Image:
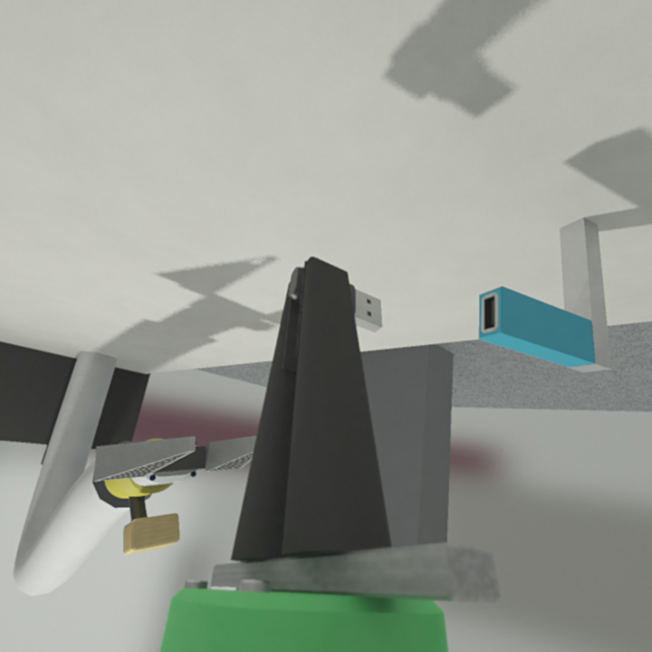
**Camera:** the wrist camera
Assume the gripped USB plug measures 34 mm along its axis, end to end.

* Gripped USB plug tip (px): (378, 316)
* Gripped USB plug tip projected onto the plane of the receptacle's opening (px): (466, 342)
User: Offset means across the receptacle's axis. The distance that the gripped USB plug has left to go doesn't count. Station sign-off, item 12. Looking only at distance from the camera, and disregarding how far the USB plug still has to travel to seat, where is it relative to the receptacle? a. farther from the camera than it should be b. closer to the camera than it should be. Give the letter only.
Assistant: a
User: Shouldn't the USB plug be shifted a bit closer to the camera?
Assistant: Yes
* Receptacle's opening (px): (489, 312)
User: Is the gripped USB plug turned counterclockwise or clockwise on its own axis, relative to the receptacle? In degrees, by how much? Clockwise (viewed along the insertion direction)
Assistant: Counterclockwise, 18 degrees
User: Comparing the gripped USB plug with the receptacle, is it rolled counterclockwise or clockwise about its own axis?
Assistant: Counterclockwise
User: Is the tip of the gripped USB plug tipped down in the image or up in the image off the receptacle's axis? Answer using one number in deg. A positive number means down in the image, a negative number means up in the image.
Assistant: 5
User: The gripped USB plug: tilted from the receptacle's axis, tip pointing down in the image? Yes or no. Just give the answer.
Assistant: Yes
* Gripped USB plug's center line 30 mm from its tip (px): (303, 285)
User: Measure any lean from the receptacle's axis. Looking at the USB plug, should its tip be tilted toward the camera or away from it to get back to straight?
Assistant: toward
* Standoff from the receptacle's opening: 40.7 mm
